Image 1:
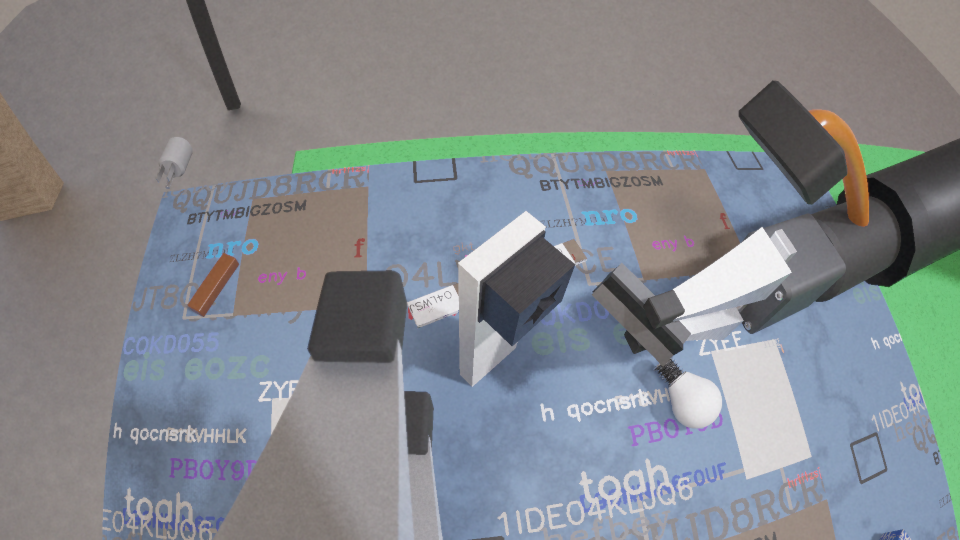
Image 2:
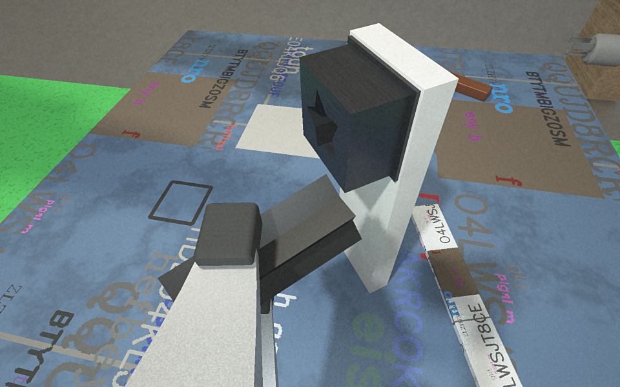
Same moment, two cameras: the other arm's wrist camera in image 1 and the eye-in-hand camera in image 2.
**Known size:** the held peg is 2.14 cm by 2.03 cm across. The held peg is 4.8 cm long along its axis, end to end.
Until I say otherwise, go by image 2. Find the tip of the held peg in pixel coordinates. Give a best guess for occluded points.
[340, 204]

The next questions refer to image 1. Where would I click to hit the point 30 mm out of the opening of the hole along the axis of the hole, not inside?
[593, 351]

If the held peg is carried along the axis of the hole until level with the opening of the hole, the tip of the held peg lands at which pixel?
[588, 265]

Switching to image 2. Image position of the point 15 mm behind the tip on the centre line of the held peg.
[294, 233]

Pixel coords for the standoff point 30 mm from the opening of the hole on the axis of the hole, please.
[238, 153]

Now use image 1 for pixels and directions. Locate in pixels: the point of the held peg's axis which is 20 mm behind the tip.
[634, 309]

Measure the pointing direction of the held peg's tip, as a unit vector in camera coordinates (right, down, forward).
[-0.71, -0.70, 0.13]

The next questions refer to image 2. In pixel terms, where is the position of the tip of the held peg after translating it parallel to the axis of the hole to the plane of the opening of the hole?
[373, 191]

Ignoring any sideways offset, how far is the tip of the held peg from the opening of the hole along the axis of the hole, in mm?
10.7 mm

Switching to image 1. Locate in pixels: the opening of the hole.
[543, 307]

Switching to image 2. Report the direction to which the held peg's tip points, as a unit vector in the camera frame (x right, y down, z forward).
[0.84, -0.52, 0.11]

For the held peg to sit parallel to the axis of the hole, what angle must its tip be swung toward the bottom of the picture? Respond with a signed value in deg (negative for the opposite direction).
12

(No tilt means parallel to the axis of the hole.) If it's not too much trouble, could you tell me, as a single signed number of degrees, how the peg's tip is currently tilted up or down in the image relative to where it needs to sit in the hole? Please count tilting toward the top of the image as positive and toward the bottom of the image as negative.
+12°

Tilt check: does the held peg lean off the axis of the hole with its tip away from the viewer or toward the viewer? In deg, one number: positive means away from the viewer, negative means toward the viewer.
-8

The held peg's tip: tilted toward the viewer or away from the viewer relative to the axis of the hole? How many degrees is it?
8° toward

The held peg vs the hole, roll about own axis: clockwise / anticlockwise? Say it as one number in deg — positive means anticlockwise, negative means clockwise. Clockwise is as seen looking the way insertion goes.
0

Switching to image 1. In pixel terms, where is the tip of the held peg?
[605, 279]

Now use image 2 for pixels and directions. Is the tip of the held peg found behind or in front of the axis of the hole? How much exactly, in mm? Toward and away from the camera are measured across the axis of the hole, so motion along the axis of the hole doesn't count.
21.5 mm in front

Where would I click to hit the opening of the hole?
[322, 126]

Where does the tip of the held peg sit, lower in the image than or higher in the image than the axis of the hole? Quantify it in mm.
24.2 mm lower

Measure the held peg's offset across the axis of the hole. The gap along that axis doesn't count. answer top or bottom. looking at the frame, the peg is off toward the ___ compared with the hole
bottom

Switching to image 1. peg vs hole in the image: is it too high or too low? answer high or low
high
